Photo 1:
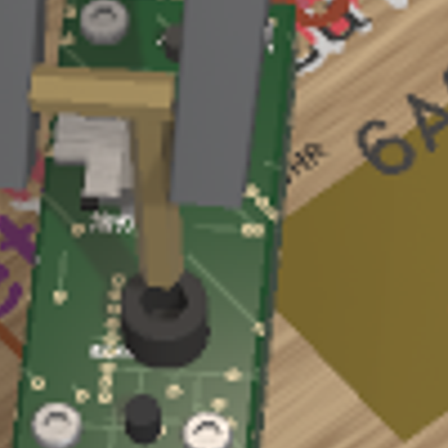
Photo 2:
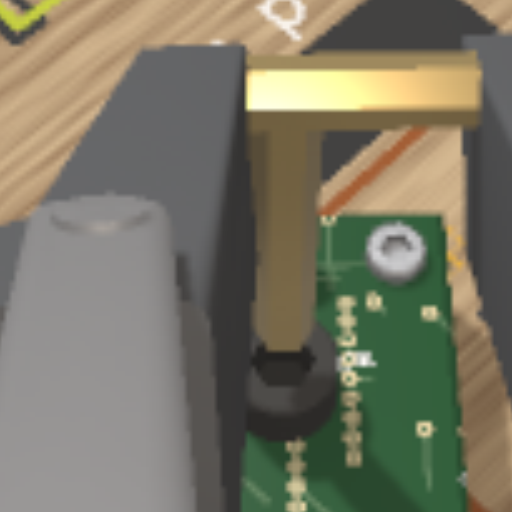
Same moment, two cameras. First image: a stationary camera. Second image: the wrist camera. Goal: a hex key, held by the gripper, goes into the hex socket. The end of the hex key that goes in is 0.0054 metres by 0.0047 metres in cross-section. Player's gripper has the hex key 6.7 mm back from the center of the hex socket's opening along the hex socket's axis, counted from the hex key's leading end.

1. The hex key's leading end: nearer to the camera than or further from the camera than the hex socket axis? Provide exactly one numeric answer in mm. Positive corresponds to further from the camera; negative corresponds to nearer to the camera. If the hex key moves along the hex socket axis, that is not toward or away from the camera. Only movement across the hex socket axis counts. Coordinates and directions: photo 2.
0.1
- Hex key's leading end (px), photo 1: [161, 272]
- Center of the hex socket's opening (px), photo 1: [163, 301]
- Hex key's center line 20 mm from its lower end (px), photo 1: [155, 183]
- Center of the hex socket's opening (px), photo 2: [282, 360]
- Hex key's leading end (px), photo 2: [283, 328]
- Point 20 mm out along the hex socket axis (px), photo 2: [283, 260]
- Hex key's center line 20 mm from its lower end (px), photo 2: [284, 221]
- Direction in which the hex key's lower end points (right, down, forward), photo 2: [-0.05, 0.57, 0.82]
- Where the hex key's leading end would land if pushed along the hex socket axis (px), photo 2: [283, 359]
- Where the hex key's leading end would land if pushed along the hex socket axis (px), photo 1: [163, 301]
